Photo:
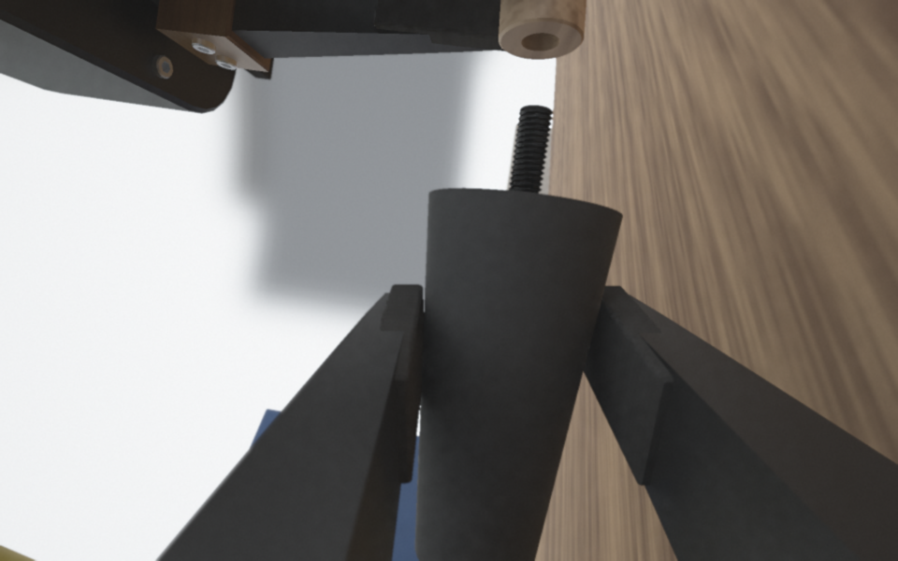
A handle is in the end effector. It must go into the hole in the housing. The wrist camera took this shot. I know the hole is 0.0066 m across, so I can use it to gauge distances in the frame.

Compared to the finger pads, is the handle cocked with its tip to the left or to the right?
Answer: Right
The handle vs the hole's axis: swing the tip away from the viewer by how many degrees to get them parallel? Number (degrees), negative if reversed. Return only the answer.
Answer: -1
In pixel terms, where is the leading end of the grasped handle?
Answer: (536, 110)
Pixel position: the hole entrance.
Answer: (540, 42)
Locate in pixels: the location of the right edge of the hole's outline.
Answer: (559, 41)
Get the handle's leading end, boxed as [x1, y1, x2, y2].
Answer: [519, 104, 553, 115]
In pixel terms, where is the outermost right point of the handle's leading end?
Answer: (553, 111)
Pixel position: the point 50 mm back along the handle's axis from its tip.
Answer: (496, 388)
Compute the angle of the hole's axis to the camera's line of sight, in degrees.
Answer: 65°
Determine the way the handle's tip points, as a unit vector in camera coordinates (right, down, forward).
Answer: [0.13, -0.99, -0.05]
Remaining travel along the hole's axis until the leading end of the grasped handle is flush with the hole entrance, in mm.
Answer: 12 mm
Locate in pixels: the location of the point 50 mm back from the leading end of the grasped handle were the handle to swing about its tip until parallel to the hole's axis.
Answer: (517, 389)
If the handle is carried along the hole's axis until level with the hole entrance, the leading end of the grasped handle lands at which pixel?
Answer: (540, 42)
